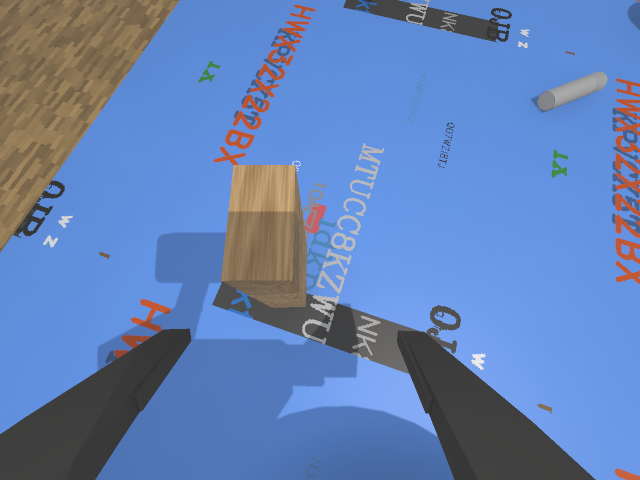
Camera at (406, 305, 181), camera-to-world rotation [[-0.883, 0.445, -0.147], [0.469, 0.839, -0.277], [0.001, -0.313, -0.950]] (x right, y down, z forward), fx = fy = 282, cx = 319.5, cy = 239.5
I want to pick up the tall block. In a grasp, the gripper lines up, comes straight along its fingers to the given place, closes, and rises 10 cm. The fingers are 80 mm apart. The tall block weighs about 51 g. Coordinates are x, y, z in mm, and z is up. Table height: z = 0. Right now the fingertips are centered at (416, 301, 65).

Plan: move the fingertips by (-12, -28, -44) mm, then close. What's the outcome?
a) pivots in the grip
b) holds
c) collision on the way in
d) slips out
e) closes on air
b

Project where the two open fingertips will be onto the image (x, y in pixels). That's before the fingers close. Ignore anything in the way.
(228, 277) and (368, 279)

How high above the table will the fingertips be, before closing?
21 mm
